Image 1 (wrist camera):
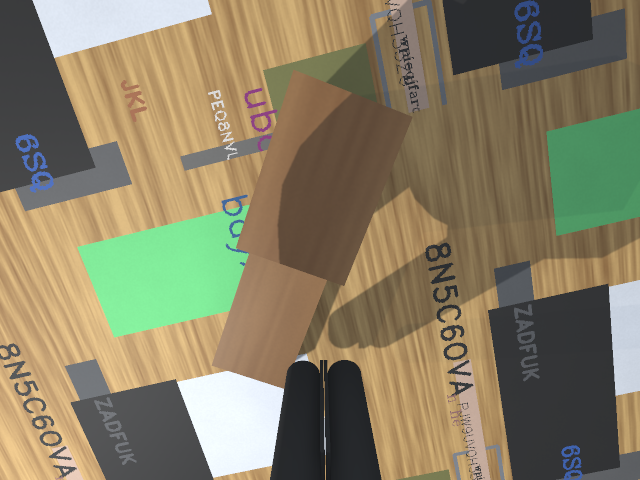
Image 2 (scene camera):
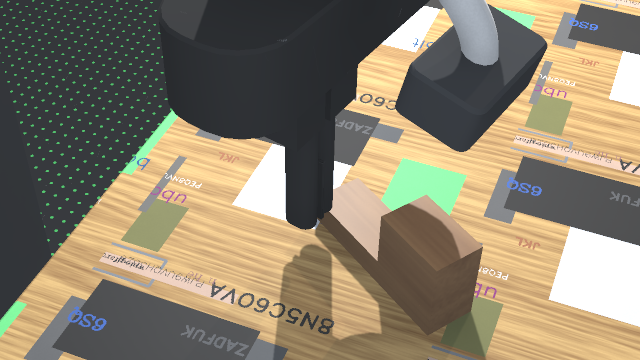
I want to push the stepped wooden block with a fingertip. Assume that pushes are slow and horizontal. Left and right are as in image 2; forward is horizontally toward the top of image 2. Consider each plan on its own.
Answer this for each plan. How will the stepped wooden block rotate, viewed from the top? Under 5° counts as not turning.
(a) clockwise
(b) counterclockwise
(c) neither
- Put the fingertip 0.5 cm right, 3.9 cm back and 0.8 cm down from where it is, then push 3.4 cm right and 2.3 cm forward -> a
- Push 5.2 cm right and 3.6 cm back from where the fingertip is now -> b
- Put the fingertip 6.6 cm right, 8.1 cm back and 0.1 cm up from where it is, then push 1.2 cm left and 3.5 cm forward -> c
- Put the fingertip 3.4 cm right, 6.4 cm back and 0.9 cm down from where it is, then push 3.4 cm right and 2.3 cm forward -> b
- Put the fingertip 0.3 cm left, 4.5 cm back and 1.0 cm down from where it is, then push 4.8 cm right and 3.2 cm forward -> a
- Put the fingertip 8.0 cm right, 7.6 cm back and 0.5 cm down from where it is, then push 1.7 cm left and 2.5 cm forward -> c
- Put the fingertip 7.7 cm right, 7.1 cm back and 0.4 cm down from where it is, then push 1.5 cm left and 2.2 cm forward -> c
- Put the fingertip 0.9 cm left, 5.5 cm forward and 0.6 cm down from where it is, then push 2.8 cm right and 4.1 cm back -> c
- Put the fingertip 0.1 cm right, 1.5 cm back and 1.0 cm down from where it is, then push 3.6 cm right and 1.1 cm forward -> a
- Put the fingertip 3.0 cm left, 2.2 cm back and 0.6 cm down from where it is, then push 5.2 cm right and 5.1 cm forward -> a
